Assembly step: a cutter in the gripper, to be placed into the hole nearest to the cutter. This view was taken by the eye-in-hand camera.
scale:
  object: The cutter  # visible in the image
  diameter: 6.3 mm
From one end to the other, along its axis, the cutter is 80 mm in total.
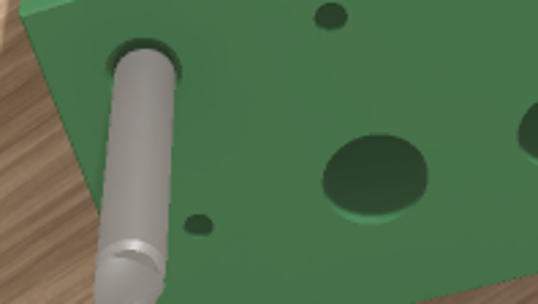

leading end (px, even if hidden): (144,73)
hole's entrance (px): (143,72)
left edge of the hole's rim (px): (111,71)
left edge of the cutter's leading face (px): (120,72)
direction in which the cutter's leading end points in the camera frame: [0.08, -0.69, 0.72]
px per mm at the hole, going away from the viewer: 8.7
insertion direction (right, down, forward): [0.08, -0.69, 0.72]
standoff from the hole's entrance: 0.2 mm
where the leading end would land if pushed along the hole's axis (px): (145,73)
